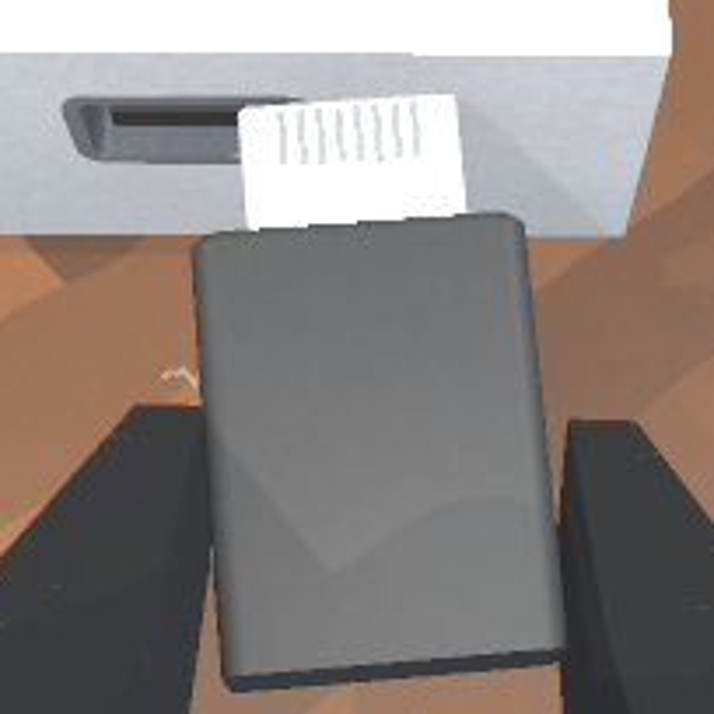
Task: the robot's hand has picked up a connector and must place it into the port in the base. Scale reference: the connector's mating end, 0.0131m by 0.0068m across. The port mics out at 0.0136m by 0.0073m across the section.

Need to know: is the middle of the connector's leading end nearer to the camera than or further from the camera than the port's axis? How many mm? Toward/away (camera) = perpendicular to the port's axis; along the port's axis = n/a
4.2 mm nearer
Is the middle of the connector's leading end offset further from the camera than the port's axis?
No
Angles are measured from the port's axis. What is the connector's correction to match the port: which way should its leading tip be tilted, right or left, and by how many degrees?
Right, 5 degrees
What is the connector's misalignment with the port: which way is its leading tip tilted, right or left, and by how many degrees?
Left, 5 degrees
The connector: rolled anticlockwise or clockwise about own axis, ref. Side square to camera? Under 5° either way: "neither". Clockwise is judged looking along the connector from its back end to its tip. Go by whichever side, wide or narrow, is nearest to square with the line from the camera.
neither
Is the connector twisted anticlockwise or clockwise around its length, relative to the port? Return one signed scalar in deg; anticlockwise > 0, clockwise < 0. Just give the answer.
-2
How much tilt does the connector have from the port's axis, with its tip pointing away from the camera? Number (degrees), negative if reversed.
-4
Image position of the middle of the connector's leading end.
[346, 120]
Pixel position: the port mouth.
[194, 130]
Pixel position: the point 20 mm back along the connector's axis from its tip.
[374, 438]
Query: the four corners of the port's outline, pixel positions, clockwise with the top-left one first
[76, 103], [299, 104], [306, 156], [95, 155]
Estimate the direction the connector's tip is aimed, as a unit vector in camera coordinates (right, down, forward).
[-0.09, -0.98, 0.19]
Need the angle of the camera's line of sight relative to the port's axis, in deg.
64
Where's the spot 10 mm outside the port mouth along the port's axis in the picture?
[189, 279]
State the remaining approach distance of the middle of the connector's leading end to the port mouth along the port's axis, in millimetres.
0.9 mm
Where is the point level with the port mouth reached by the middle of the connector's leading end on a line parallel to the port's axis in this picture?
[347, 106]
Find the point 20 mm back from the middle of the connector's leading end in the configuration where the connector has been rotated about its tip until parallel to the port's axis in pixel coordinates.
[343, 432]
